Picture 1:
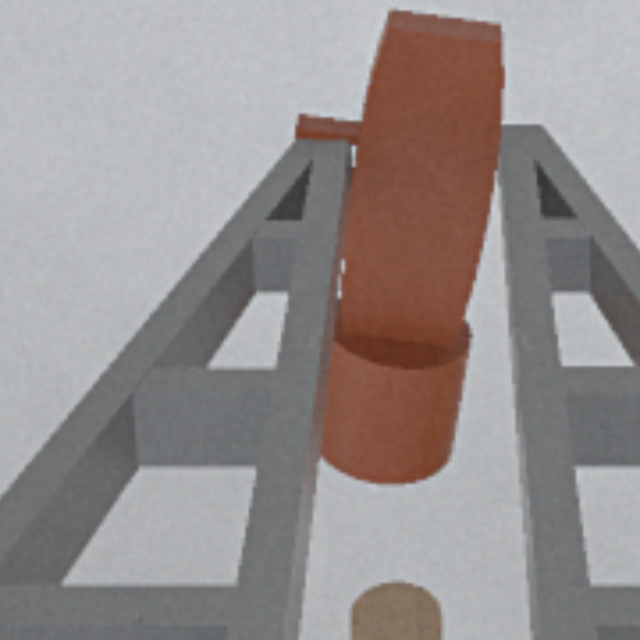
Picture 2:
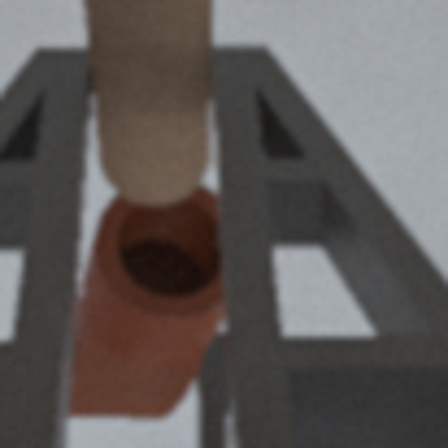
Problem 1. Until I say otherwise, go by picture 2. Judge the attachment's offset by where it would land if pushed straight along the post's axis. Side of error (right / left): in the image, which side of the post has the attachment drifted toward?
Right

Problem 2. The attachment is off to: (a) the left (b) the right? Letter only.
b

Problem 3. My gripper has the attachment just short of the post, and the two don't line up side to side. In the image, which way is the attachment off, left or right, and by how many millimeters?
Right, 1.3 mm

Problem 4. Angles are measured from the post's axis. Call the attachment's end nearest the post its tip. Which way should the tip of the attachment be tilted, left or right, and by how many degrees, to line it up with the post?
Left, 8.6 degrees
